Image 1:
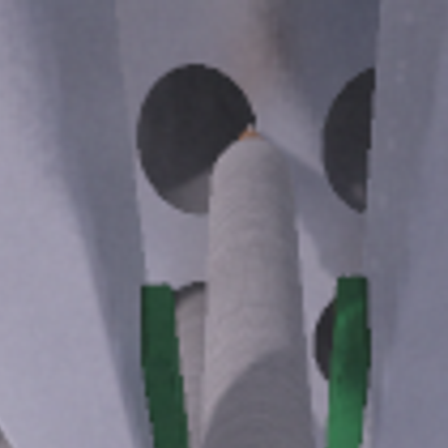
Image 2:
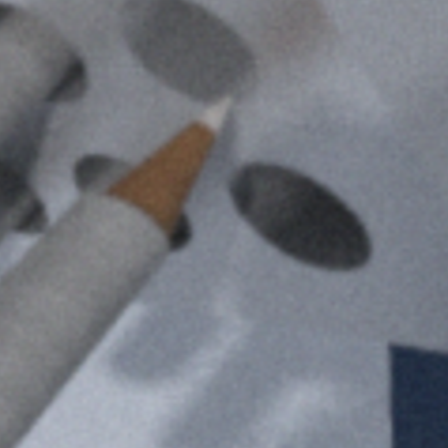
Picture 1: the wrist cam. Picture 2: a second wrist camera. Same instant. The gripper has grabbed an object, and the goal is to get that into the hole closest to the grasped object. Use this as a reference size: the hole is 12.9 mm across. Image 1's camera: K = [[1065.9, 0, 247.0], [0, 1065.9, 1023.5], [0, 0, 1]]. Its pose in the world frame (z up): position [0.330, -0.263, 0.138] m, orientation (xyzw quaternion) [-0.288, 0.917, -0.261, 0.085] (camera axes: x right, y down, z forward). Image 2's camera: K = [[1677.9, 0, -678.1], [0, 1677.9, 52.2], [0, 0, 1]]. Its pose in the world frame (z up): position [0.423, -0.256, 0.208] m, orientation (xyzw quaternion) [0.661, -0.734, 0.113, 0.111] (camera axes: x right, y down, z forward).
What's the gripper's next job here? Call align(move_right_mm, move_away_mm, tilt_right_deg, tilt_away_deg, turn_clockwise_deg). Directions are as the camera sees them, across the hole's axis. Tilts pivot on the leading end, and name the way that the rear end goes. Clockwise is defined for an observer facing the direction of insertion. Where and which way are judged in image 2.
align(-5.3, -2.1, -3, 1, 0)
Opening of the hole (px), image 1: [197, 143]
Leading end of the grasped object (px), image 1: [250, 130]
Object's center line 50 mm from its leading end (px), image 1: [255, 353]
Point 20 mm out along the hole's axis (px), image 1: [187, 229]
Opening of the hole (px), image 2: [186, 49]
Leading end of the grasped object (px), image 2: [228, 99]
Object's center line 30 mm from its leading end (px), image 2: [32, 342]
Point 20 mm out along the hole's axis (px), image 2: [44, 199]
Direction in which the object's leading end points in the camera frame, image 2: [0.70, -0.66, 0.29]
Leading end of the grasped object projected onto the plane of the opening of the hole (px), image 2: [230, 98]
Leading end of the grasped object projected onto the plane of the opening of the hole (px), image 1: [250, 129]
